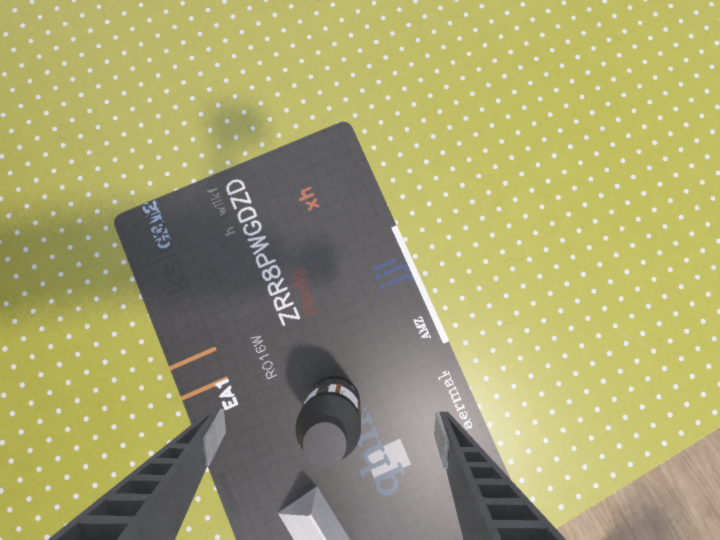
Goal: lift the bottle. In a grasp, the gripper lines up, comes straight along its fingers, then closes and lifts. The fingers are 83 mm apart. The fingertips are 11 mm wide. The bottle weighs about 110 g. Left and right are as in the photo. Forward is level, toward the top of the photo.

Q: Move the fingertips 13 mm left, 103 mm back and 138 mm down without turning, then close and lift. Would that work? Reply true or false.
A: false

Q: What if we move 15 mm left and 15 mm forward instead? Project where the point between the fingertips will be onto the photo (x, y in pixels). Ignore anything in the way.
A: (293, 383)

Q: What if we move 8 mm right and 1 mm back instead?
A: (351, 424)

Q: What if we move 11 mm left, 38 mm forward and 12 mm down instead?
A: (307, 323)

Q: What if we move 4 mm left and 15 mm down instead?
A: (324, 411)

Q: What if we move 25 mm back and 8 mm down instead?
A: (331, 477)

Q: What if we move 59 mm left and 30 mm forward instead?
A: (183, 344)

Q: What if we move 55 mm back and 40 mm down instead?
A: (335, 512)

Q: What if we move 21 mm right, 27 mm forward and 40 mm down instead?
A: (376, 342)
